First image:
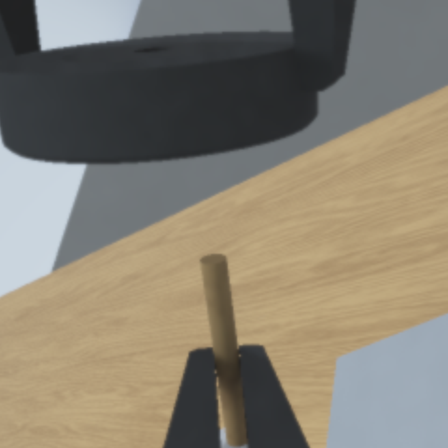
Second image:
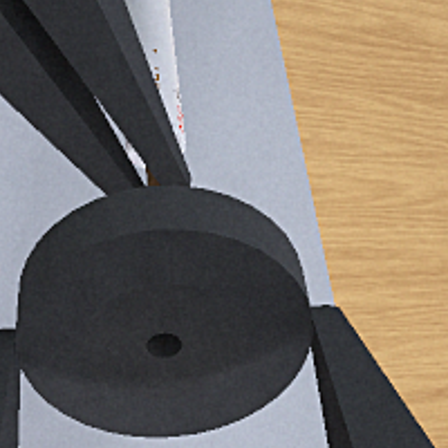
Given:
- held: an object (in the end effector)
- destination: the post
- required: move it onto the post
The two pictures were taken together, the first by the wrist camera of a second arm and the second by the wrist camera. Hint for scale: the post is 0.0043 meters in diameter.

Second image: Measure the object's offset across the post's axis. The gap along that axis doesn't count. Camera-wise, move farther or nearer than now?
Farther

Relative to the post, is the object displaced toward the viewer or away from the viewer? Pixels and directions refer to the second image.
Toward the viewer

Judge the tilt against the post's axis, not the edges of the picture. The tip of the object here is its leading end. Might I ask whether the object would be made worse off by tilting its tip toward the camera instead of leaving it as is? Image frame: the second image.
Yes

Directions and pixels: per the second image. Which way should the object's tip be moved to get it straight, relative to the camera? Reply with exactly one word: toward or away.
away
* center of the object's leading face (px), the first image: (162, 129)
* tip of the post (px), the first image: (213, 258)
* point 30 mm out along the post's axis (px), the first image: (184, 53)
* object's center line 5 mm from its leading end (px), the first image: (157, 89)
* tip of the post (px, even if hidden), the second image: (163, 257)
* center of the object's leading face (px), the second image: (161, 297)
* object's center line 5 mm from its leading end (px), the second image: (162, 322)
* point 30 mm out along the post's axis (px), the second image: (173, 381)
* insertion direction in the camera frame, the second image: [-0.03, -0.72, 0.69]
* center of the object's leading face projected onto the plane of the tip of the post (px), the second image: (154, 208)
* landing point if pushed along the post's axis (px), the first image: (187, 284)

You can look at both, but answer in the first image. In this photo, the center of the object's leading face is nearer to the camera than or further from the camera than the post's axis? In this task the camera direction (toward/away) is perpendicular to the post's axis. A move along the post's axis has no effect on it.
nearer
